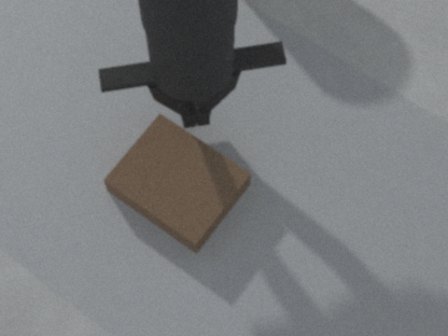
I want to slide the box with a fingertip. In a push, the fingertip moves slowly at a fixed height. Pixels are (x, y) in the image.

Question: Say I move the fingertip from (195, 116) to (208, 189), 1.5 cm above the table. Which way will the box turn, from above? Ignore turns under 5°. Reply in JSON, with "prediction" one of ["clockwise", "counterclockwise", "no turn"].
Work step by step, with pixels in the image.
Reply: In the image, it goes mostly down.
The center of mass is at (177, 182).
The push's line passes right of the center of mass.
Pushing down, right of the center of mass, turns it clockwise.
Answer: {"prediction": "clockwise"}
